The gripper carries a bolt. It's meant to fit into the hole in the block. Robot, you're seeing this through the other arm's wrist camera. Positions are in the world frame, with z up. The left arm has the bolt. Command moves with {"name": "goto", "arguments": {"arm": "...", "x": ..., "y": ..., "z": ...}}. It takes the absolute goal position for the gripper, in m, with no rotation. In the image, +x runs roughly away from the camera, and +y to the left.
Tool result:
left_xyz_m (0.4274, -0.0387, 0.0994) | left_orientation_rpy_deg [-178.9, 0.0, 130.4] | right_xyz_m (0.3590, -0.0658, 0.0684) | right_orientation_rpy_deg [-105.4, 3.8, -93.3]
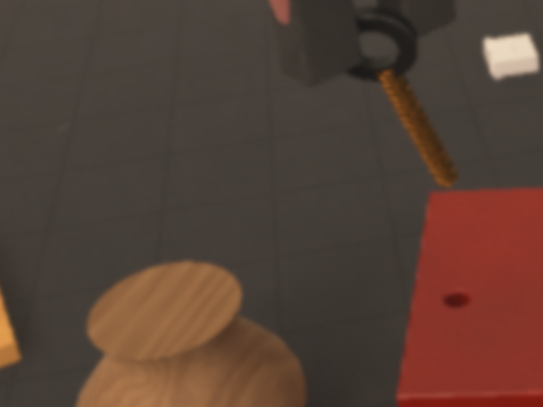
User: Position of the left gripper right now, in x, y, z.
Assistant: (0.4274, -0.0387, 0.0994)
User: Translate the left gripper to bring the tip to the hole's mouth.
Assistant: {"name": "goto", "arguments": {"arm": "left", "x": 0.4304, "y": -0.0378, "z": 0.0716}}
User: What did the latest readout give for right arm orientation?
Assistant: [-105.4, 3.8, -93.3]
